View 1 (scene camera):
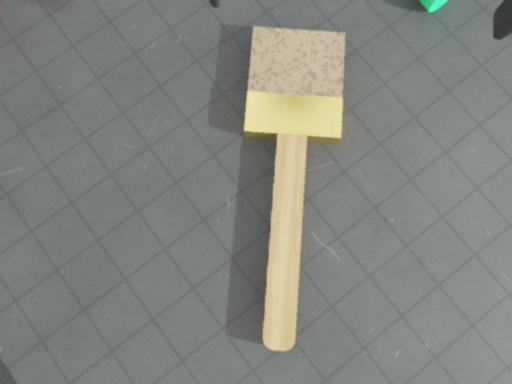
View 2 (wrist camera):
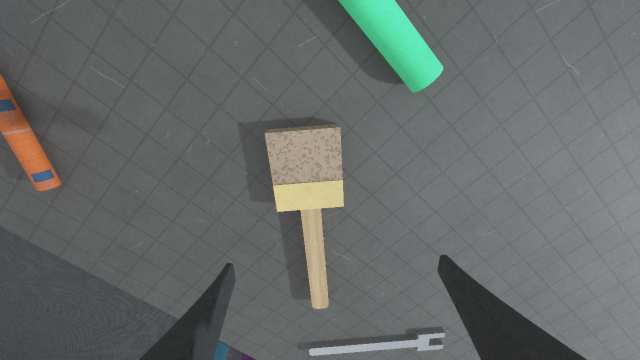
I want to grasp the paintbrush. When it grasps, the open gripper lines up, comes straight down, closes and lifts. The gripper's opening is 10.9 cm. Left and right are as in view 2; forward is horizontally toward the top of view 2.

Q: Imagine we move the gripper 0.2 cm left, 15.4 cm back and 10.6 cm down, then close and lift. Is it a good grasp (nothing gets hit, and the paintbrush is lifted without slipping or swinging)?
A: No.
